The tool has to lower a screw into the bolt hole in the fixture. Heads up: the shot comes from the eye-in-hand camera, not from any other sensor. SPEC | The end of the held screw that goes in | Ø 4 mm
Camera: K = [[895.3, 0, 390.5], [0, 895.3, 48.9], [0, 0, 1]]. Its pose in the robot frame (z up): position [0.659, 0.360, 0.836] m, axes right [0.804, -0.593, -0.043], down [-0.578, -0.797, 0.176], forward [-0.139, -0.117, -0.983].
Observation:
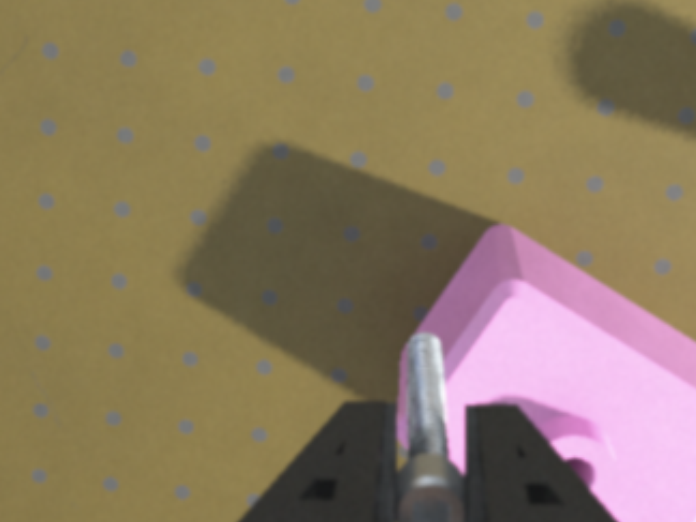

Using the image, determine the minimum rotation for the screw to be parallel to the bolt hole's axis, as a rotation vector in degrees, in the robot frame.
[2, -3, 0]

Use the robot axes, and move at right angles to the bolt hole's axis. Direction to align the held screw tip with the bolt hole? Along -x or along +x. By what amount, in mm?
-x, 0.8 mm

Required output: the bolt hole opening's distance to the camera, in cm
14.5 cm

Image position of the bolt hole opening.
(574, 475)

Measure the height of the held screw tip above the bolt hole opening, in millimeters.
21.0 mm

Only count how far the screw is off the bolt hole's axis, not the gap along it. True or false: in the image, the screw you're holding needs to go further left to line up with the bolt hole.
False

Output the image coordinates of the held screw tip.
(424, 347)

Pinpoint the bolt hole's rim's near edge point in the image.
(572, 458)

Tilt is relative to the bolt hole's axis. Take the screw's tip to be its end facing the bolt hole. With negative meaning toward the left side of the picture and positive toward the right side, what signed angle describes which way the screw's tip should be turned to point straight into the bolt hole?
+2°

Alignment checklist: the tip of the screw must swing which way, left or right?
right

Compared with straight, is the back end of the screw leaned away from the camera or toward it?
Toward the camera

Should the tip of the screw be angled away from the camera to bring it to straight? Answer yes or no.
no

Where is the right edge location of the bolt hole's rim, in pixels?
(593, 473)

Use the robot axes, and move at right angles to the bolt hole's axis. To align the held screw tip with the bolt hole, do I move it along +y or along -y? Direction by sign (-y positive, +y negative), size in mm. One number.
37.6

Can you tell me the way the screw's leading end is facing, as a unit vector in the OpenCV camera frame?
[0.02, -0.12, 0.99]

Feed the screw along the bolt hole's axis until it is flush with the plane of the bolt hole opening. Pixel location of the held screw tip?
(425, 271)

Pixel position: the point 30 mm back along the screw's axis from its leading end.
(431, 512)

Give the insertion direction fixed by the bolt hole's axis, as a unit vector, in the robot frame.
[0.00, 0.00, -1.00]

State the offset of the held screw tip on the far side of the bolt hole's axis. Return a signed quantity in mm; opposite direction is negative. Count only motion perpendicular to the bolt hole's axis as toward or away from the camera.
-33.8

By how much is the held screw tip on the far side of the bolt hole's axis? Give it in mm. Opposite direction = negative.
-33.8

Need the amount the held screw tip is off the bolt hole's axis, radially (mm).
37.6 mm
